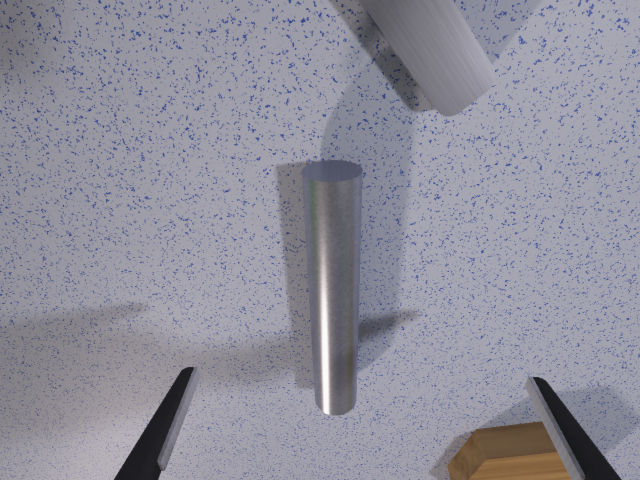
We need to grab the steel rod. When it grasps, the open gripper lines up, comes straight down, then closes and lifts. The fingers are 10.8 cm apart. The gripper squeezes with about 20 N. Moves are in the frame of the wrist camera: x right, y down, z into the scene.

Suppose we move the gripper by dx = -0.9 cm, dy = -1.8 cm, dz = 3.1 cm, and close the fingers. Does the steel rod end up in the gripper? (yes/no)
yes

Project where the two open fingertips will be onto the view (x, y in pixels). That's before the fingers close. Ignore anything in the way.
(200, 302) and (462, 309)
